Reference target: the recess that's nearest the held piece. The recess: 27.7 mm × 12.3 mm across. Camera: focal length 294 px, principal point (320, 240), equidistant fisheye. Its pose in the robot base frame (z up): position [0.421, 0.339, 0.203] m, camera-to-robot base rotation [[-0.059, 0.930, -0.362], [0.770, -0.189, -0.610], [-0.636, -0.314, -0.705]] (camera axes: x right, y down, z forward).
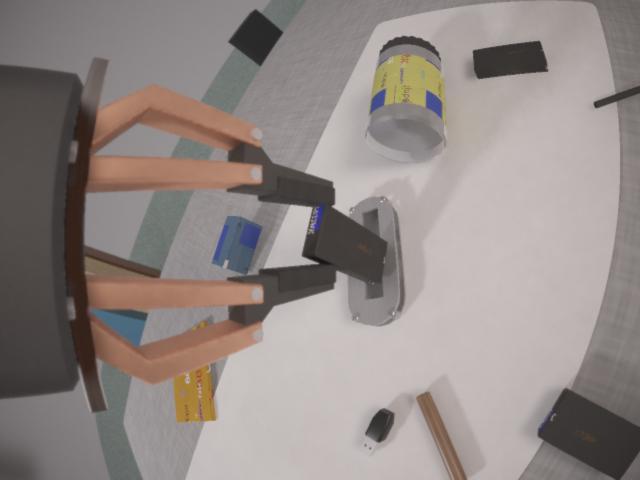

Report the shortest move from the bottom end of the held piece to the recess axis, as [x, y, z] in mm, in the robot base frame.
[7.1, -4.7, 0.0]

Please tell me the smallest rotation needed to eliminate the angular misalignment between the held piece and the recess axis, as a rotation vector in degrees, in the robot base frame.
[-2, 1, 0]

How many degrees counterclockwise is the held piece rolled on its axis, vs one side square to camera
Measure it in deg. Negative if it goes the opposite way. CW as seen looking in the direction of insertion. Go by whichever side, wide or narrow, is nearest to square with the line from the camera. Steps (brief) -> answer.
Across its tip, its midline runs from (374, 282) to (381, 244)
Square to the camera, that would run from (369, 280) to (387, 245)
So it's rolled about 22° counterclockwise
=> 22

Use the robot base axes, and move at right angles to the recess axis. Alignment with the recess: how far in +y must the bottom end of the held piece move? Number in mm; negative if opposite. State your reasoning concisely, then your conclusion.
Move down in the image ≈ 8.5 mm, along [0.87, -0.50, 0.00]
Move away from the camera ≈ 0.5 mm, along [-0.50, -0.87, 0.00]
y: 8.5 × -0.5 + 0.5 × -0.87 = -4.7 mm
=> -4.7

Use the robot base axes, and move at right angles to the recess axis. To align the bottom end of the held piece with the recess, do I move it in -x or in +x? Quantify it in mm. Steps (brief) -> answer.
Move down in the image ≈ 8.5 mm, along [0.87, -0.50, 0.00]
Move away from the camera ≈ 0.5 mm, along [-0.50, -0.87, 0.00]
x: 8.5 × 0.87 + 0.5 × -0.5 = 7.1 mm
=> 7.1 mm +x

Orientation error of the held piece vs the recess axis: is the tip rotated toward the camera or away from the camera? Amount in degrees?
3 degrees toward

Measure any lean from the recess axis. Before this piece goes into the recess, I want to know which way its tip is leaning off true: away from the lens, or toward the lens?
Toward the lens

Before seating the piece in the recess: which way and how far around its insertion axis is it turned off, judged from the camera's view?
clockwise 14°

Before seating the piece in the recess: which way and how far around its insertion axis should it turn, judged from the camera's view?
counterclockwise 14°

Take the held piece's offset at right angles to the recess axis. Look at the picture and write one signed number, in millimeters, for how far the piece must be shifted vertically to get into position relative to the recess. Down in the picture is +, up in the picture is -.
+8.5 mm

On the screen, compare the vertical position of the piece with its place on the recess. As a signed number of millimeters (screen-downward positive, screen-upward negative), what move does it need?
+8.5 mm

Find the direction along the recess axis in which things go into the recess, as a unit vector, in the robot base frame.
[0.00, 0.00, -1.00]
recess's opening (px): (373, 276)
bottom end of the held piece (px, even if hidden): (378, 263)
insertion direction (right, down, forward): [0.64, 0.31, 0.70]
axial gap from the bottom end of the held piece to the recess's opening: 2.6 mm
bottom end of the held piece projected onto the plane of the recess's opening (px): (380, 264)
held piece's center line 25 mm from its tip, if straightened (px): (355, 251)
